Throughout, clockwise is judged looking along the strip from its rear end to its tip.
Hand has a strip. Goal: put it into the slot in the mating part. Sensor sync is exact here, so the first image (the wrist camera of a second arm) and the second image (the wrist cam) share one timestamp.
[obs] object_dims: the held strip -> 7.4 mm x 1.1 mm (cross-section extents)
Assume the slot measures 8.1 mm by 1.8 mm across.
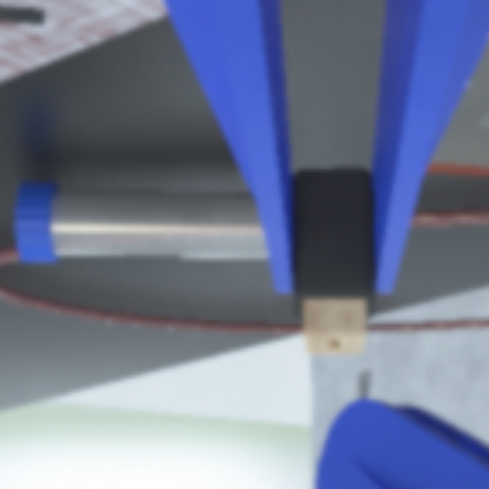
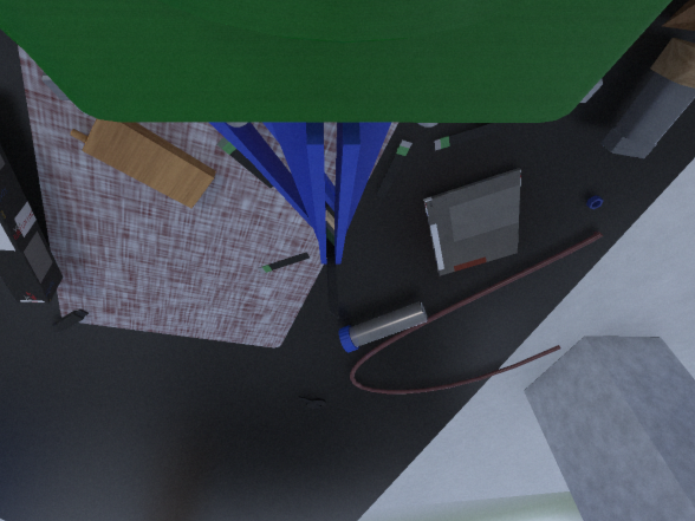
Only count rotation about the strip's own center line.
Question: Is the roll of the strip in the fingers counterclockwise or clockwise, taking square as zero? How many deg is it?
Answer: 28.6° counterclockwise

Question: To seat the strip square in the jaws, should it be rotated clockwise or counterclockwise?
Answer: Clockwise
